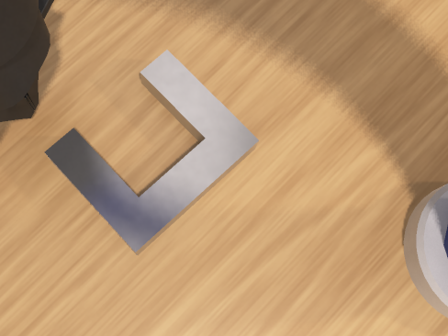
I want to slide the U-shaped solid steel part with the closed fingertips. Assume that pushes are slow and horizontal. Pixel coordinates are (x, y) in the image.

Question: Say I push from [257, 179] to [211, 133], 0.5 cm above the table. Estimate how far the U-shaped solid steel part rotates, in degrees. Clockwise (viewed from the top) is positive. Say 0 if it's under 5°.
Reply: -21
